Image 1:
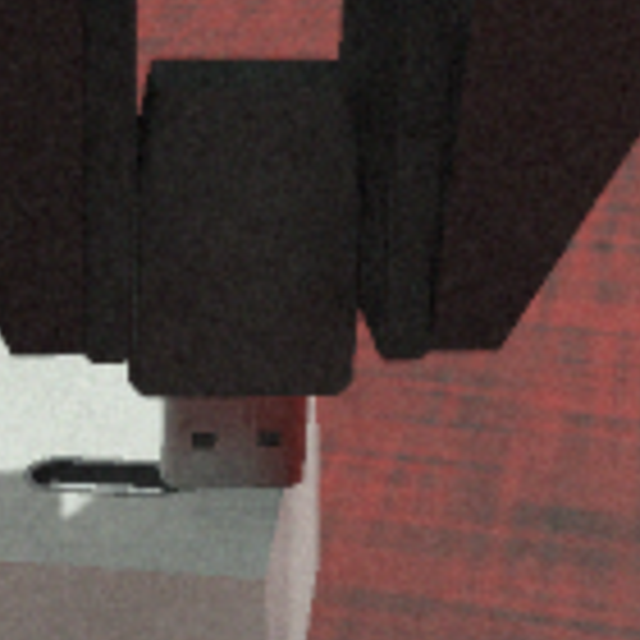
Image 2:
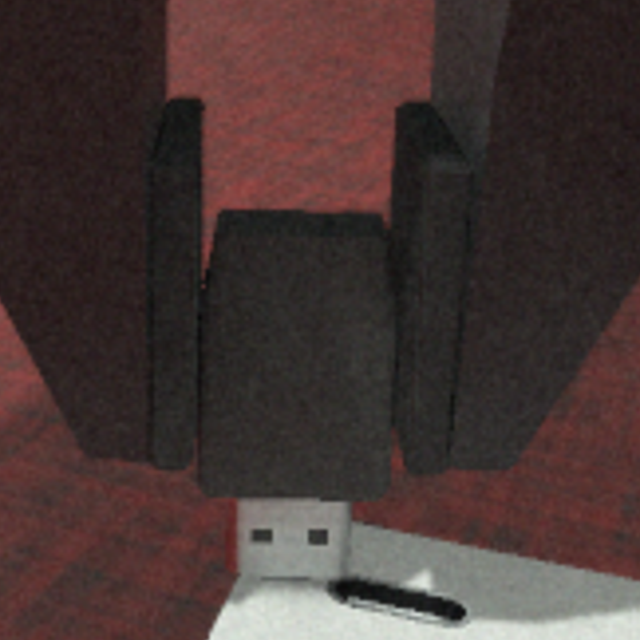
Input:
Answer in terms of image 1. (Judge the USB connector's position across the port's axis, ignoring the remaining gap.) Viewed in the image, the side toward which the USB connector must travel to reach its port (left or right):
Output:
Left

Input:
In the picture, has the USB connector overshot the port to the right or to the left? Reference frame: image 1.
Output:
It has overshot to the right.

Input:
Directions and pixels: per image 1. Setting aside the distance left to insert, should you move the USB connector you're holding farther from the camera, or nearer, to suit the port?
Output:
Farther

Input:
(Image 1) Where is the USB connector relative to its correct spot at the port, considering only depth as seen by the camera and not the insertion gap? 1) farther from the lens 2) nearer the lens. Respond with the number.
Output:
2

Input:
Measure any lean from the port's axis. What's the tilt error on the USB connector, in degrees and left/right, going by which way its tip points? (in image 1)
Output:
4° left

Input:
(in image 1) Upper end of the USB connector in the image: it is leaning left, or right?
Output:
right

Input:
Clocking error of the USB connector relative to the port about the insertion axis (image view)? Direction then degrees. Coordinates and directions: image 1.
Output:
CCW 14 deg

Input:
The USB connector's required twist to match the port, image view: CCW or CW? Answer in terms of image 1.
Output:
CW

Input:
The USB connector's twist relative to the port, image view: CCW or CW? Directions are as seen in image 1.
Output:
CCW
